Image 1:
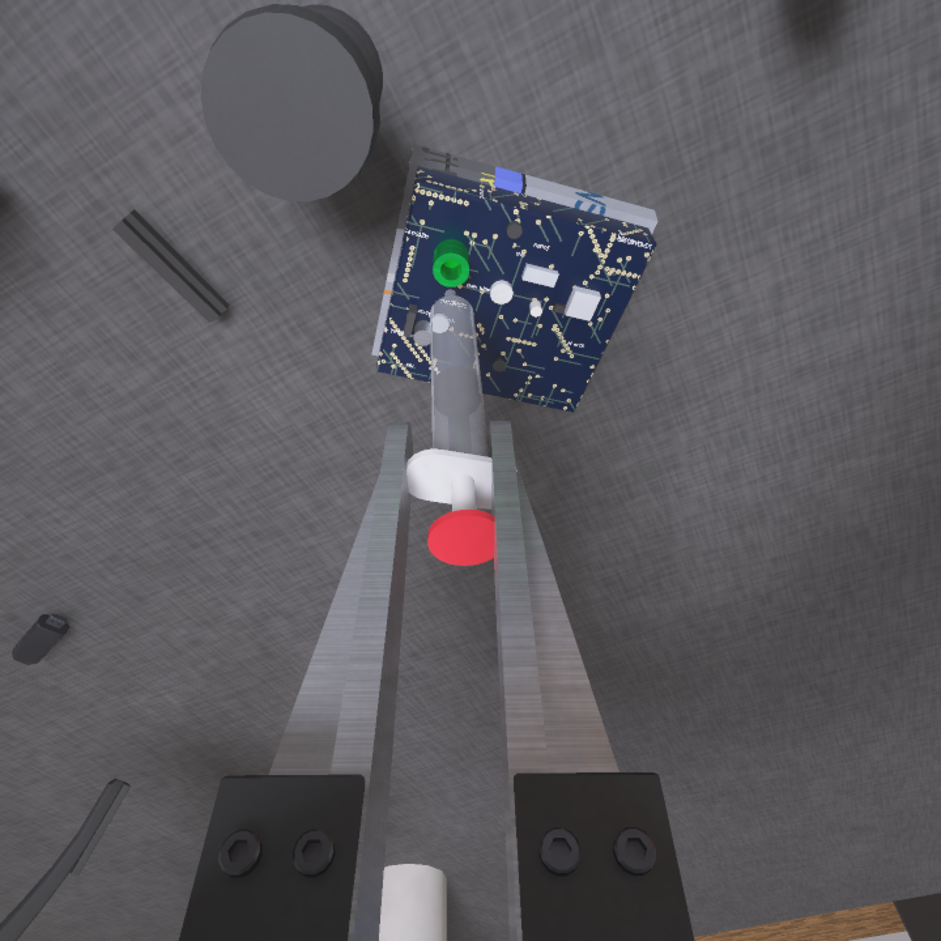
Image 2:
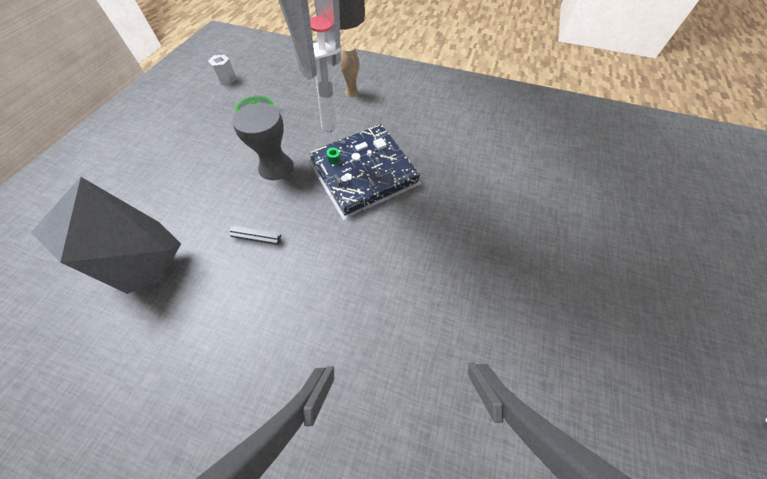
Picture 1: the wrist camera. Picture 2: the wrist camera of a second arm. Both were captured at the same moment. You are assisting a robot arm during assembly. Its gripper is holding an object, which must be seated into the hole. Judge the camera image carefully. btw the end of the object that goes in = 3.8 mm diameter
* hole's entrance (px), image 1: (451, 270)
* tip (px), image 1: (450, 294)
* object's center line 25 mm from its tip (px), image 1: (453, 342)
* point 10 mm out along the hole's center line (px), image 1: (451, 286)
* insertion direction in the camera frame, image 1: [-0.01, -0.68, 0.73]
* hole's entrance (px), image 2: (332, 152)
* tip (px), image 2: (329, 137)
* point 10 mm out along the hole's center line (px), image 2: (331, 144)
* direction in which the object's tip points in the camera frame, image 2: [-0.09, 0.48, 0.87]
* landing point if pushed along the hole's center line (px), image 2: (331, 151)
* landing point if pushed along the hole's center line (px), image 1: (450, 265)
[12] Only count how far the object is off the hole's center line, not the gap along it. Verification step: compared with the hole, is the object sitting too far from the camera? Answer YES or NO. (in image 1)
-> NO
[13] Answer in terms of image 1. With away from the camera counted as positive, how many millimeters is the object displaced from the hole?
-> -1.5 mm
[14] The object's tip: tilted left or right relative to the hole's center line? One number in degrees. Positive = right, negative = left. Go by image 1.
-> -2
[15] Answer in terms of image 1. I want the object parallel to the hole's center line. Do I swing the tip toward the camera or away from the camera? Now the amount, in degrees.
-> 0°
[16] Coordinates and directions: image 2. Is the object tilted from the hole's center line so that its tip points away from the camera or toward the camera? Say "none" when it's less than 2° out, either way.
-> none
